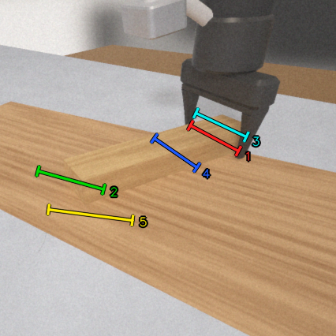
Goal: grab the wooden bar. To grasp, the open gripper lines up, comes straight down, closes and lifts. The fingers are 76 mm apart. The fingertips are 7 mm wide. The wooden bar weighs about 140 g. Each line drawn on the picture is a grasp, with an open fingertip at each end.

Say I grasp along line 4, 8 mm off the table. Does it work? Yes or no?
Yes
